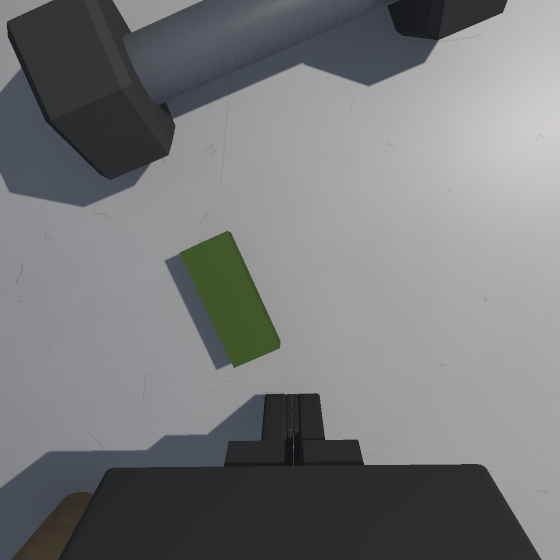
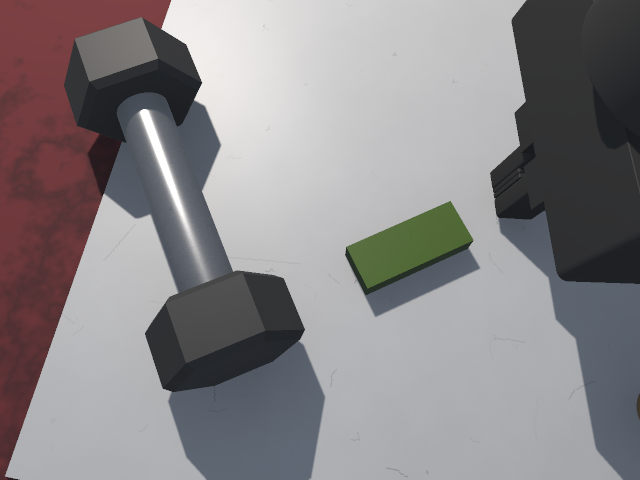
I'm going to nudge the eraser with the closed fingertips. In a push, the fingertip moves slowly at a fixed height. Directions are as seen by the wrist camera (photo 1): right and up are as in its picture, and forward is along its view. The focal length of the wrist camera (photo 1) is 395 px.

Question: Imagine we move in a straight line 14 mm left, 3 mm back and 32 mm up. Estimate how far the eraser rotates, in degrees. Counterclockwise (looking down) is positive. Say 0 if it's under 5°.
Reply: 0

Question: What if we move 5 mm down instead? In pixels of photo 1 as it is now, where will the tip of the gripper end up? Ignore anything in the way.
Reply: [292, 422]
